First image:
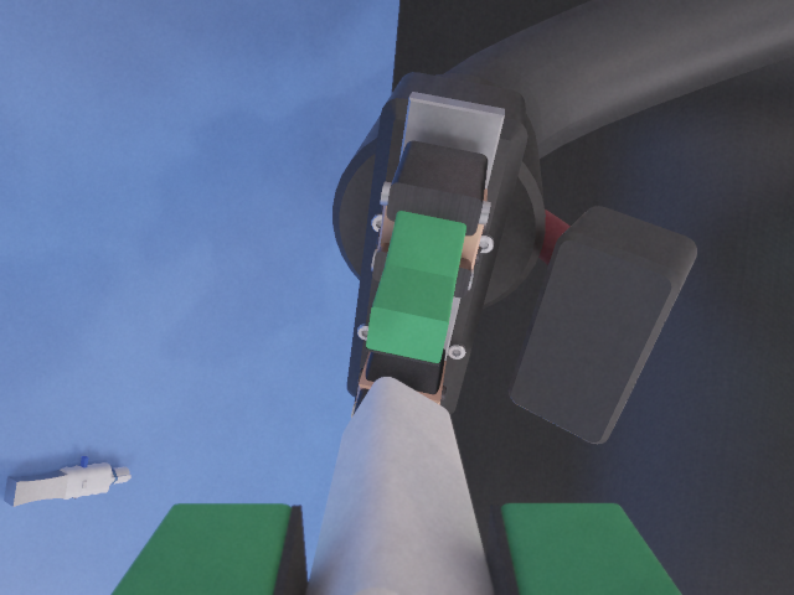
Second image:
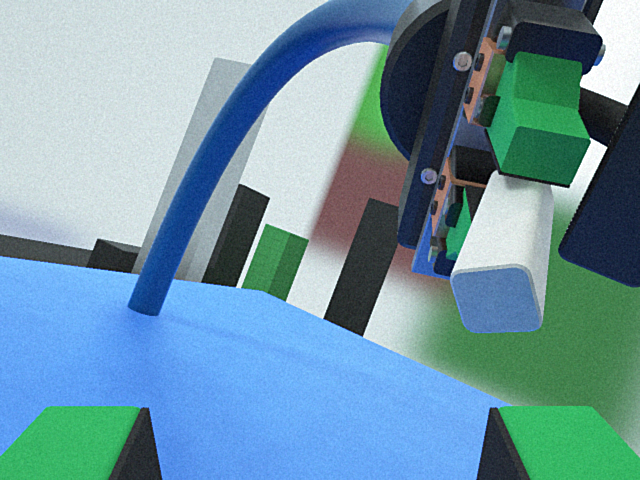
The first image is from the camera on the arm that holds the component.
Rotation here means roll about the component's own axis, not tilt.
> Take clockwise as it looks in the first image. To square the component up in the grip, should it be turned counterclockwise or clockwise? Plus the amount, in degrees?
Counterclockwise, 31.3 deg
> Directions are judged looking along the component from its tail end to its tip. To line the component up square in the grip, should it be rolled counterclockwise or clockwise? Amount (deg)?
Counterclockwise, 31.3 deg
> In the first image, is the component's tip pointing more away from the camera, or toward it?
Away
